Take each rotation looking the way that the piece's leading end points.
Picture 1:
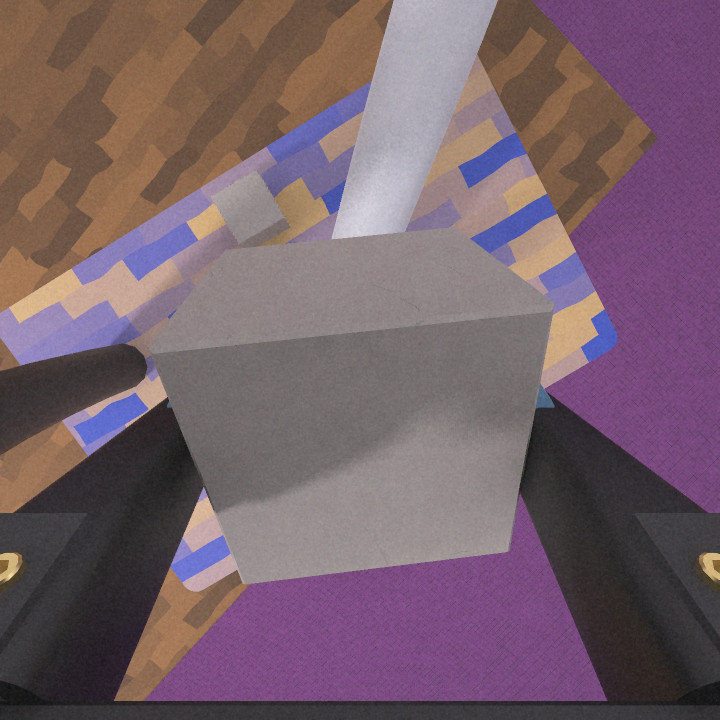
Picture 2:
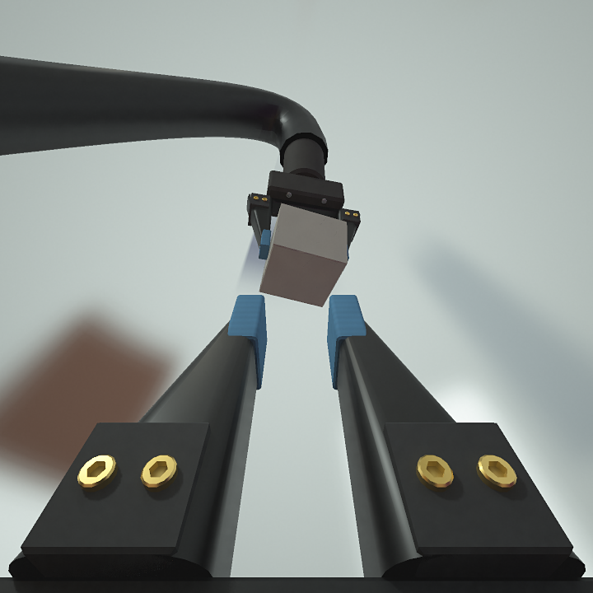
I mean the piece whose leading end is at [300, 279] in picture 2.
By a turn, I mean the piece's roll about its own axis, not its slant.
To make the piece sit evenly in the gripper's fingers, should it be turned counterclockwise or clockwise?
Clockwise
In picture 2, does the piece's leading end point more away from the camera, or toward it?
Toward
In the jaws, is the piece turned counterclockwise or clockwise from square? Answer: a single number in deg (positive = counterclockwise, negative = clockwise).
4
